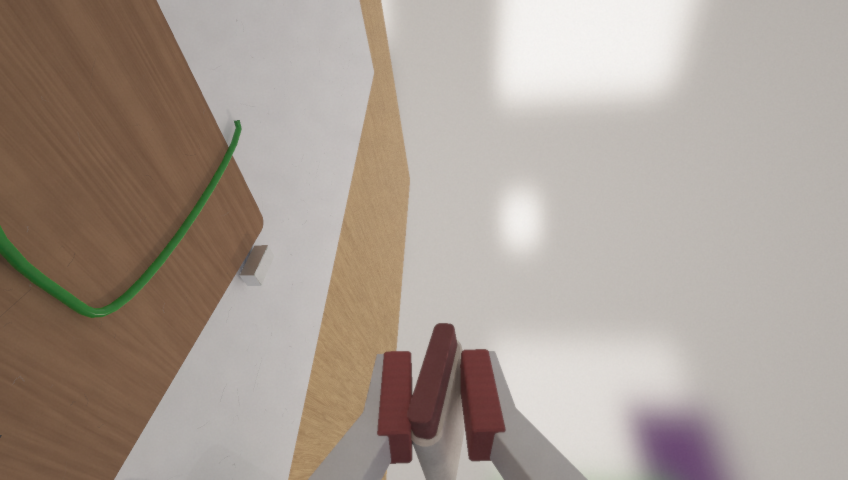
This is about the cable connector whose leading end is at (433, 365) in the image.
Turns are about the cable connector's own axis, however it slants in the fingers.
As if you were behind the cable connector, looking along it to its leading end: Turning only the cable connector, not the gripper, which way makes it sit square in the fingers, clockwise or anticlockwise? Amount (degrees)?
Clockwise, 17°
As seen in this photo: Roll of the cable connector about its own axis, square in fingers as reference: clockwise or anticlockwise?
Clockwise
